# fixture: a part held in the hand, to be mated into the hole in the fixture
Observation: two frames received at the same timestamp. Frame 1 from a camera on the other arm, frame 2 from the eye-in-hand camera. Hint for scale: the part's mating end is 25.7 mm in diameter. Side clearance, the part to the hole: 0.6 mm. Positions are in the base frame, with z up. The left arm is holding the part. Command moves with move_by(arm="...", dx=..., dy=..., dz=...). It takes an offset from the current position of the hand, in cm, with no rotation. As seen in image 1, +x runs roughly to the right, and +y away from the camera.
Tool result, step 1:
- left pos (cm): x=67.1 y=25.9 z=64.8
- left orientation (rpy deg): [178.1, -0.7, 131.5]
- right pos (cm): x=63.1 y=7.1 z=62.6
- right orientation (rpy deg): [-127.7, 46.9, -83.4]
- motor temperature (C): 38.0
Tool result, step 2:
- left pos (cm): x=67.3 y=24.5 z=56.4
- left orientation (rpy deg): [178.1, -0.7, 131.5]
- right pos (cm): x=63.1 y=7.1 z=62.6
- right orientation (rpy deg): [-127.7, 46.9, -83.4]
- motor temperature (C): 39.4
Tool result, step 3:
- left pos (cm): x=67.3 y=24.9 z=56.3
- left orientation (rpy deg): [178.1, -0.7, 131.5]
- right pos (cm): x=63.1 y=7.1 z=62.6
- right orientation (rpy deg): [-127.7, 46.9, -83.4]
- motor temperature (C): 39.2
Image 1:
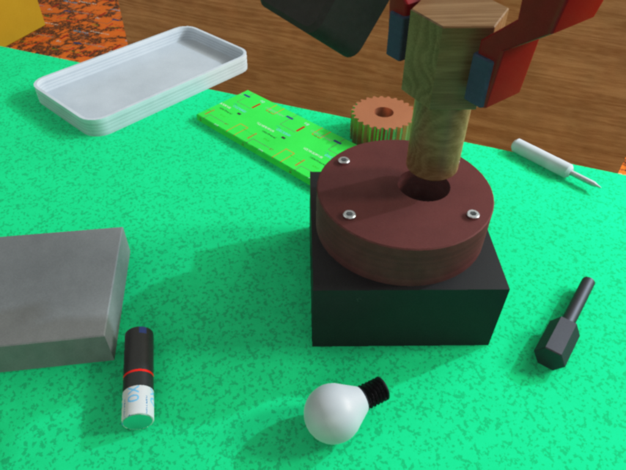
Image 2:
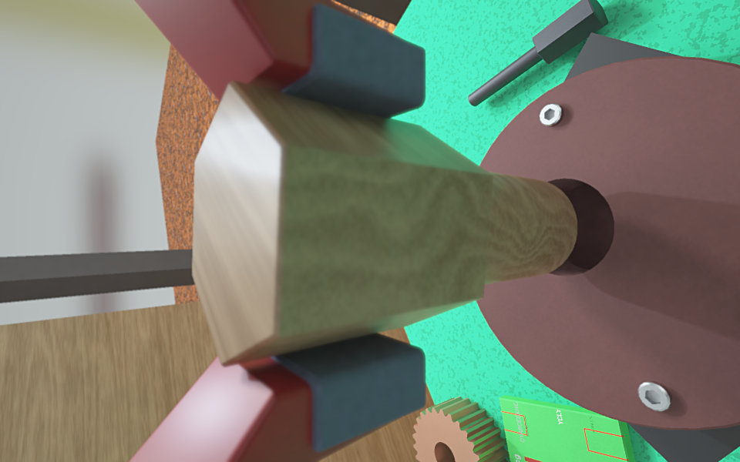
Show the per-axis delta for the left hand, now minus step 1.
x=0.2 y=-1.0 z=-8.5

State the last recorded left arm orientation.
[178.1, -0.7, 131.5]

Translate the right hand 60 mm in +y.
move_by(arm="right", dx=0.0, dy=6.0, dz=0.0)

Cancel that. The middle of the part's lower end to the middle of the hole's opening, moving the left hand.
move_by(arm="left", dx=-0.2, dy=-0.2, dz=-1.0)
